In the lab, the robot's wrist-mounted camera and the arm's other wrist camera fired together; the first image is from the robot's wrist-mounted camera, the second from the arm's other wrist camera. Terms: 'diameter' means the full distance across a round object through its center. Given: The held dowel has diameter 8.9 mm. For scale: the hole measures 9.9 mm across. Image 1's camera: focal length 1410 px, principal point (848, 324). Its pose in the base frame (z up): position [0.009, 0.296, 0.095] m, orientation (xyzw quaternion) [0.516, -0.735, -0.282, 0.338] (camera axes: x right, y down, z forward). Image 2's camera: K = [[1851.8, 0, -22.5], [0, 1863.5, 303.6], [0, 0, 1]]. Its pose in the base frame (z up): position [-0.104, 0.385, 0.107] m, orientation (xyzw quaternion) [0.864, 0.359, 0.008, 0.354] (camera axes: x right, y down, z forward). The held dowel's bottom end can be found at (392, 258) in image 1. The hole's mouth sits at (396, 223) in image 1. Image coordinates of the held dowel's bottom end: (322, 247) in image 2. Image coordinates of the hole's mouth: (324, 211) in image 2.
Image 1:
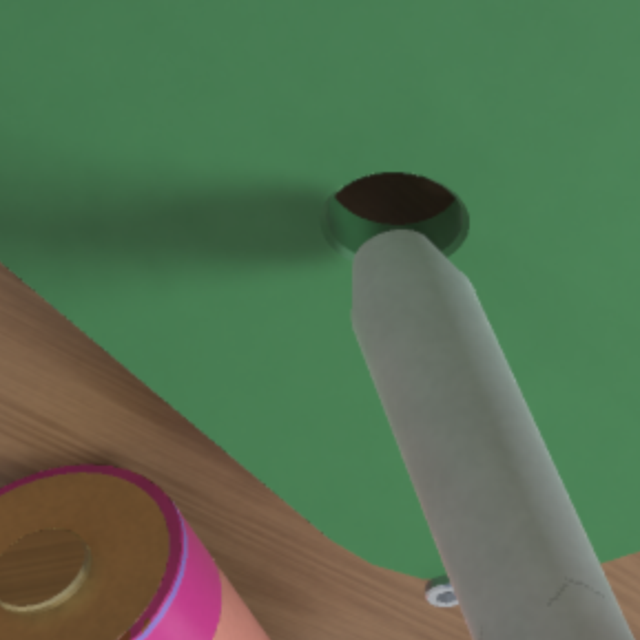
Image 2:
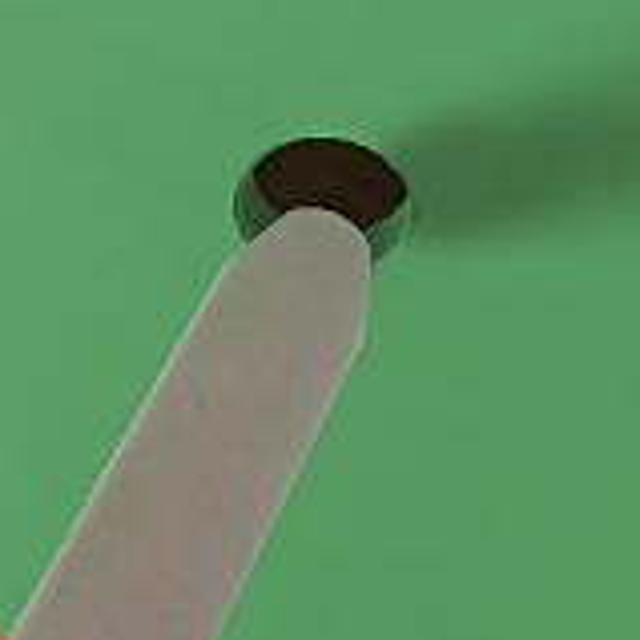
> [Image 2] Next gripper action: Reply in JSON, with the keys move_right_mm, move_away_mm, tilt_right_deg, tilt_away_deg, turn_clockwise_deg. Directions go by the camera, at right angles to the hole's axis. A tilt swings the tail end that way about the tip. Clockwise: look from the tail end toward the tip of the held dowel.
{"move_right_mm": -0.2, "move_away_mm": 0.1, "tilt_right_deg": 13, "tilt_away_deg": -8, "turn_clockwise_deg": 0}
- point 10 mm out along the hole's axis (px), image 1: (397, 323)
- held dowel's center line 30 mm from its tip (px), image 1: (529, 582)
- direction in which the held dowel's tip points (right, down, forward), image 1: [-0.46, -0.71, 0.53]
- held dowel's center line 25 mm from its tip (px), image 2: (149, 571)
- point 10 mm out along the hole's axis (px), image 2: (306, 316)
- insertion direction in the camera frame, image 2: [0.24, -0.62, 0.75]
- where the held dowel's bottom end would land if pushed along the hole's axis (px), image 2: (328, 210)
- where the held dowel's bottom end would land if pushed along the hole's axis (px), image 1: (392, 223)
